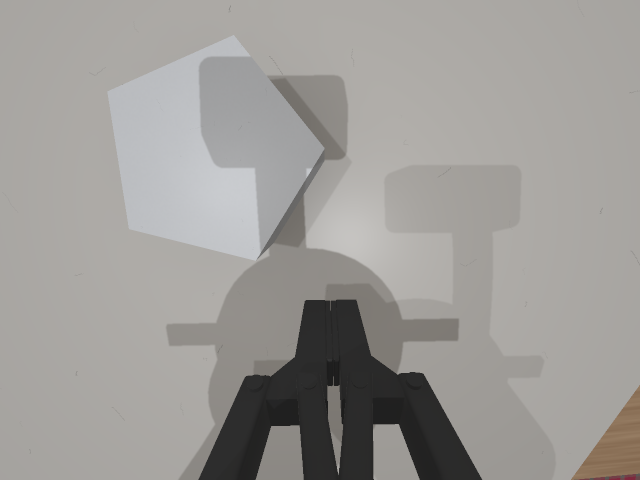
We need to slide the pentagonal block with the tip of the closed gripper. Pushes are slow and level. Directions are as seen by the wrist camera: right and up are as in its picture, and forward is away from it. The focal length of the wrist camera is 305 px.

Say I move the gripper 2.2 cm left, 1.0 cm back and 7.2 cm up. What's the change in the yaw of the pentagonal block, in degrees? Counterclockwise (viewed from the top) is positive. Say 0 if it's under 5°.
31
